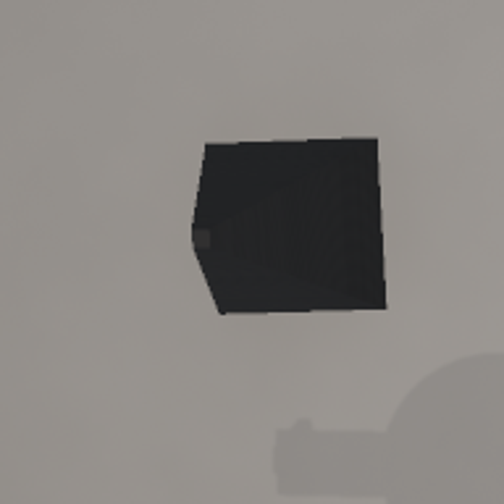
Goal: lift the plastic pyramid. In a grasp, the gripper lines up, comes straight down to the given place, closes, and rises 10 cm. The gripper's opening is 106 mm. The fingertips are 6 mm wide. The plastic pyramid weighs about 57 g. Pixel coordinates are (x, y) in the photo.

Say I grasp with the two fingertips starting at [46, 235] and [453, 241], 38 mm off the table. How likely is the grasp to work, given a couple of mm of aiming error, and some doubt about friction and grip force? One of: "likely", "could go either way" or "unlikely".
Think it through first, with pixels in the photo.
Way in: clear.
The fingers overlap it by 22 mm from their tips.
Width at the pads: 22 mm
Once gripped, the pads press on it about 20° from head-on.
Weight: about 57 g
Center of mass: [276, 229], 1 mm horizontally from the middle of where it's gripped
The pads can hold that.
Answer: likely
